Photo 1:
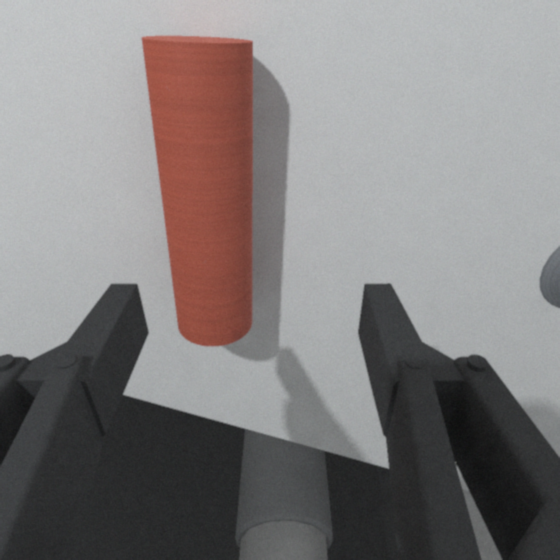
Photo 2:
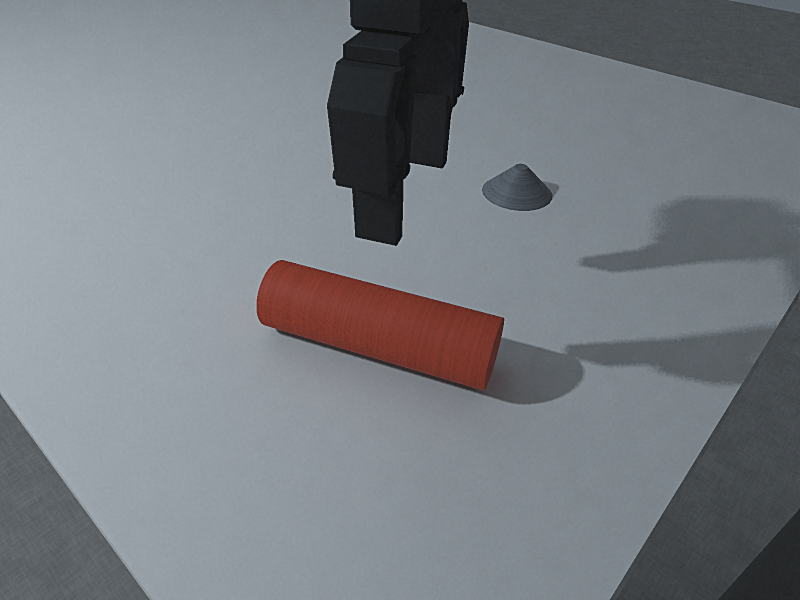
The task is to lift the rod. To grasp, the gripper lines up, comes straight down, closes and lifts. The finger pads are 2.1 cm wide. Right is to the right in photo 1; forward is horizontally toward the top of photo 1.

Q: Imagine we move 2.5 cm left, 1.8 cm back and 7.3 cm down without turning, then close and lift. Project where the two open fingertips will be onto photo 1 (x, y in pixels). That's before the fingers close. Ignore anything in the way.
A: [141, 251] and [283, 251]

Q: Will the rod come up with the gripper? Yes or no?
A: Yes

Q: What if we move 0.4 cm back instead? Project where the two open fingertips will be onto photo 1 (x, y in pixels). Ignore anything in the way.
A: [145, 318] and [359, 318]

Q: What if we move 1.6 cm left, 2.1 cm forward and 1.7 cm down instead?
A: [100, 230] and [312, 230]

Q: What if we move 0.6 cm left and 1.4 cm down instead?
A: [138, 285] and [338, 285]

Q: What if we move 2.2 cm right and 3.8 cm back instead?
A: [217, 388] and [406, 388]

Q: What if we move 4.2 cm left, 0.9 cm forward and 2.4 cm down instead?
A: [45, 251] and [240, 251]

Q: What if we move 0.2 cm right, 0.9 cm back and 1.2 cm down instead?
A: [162, 310] and [358, 310]

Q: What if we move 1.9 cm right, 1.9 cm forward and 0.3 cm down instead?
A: [194, 255] and [424, 255]

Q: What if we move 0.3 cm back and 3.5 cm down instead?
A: [169, 263] and [346, 263]
